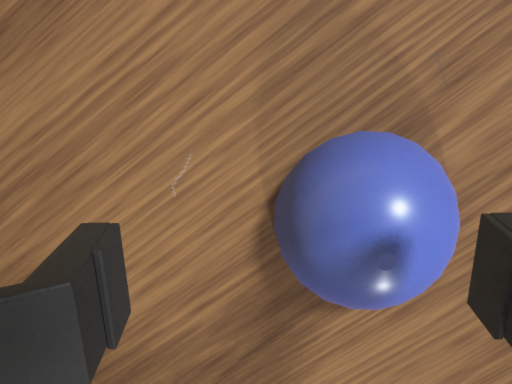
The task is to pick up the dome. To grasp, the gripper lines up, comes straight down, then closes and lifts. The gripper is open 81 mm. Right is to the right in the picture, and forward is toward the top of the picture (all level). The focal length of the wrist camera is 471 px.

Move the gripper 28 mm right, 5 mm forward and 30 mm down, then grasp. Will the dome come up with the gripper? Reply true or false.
false
